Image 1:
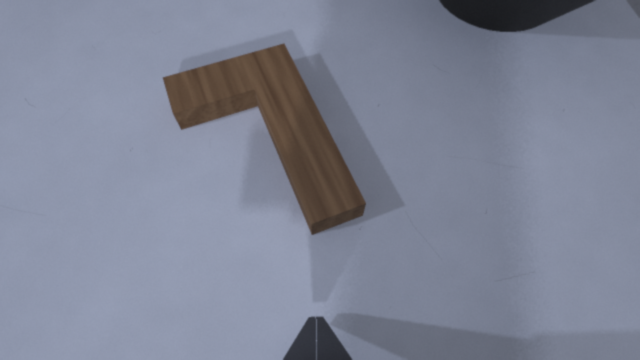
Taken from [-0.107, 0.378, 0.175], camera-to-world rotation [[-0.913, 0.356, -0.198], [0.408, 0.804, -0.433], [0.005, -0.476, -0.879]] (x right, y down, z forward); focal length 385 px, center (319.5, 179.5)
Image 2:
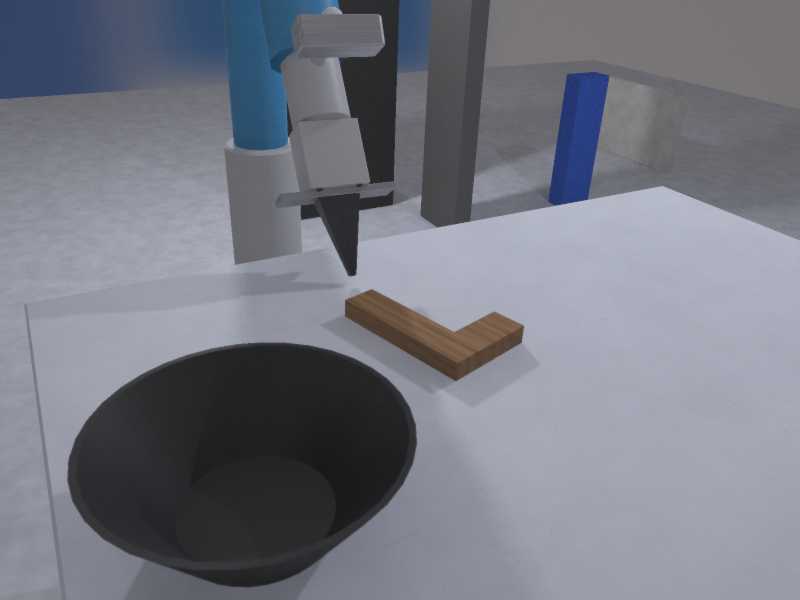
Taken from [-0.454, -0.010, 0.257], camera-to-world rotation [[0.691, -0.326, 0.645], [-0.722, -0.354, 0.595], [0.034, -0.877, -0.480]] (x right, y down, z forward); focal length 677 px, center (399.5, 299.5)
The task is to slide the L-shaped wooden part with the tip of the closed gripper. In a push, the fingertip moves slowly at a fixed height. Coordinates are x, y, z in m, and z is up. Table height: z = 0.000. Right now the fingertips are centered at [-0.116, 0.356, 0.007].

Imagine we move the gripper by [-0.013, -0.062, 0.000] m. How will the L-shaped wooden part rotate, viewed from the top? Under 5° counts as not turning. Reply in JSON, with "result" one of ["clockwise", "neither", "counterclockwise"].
{"result": "neither"}

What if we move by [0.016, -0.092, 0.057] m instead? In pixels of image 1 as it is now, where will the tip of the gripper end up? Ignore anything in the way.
[179, 83]

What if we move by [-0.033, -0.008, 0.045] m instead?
[395, 235]
